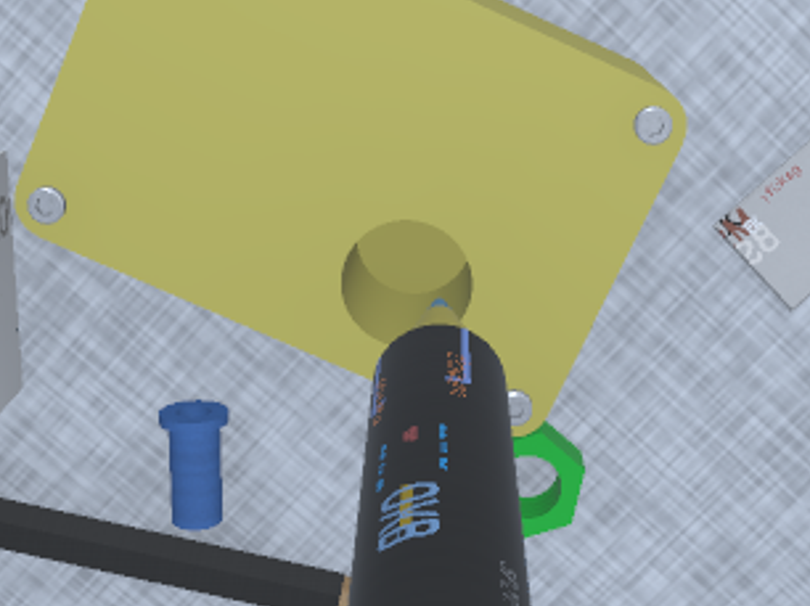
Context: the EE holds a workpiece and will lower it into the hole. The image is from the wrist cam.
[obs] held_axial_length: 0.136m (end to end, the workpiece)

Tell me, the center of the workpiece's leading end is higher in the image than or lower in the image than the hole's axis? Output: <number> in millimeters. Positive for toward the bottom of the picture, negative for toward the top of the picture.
2
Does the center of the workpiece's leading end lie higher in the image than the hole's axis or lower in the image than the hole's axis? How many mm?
2 mm lower
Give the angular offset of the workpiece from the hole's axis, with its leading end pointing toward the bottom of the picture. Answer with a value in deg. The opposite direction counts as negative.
-4
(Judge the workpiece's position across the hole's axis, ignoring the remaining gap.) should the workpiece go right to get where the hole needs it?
no
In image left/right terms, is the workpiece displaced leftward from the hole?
No
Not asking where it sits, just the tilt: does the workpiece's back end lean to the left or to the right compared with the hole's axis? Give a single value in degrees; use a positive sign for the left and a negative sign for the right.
-1
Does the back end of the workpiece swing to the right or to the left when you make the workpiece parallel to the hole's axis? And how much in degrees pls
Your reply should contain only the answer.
1° left
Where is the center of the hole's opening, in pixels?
(406,284)
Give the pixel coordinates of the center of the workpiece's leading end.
(439,303)
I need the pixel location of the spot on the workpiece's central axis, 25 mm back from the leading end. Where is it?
(439,364)
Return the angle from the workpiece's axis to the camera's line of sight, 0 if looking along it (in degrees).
20
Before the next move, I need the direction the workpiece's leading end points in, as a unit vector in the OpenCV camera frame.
[0.00, -0.33, 0.94]
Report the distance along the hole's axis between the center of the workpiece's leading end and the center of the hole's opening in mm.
Hard to tell when looking along the axis: probably 0 to 9 mm. A look from the side would settle it.
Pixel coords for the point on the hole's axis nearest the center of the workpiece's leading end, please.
(405,290)
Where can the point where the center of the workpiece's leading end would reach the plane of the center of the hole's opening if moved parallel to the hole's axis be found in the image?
(439,297)
